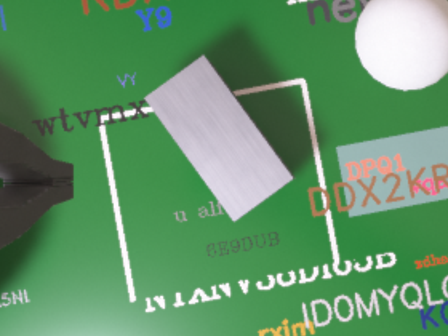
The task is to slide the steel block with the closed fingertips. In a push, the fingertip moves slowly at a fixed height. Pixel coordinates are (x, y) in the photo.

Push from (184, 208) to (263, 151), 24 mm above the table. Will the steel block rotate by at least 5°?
Yes
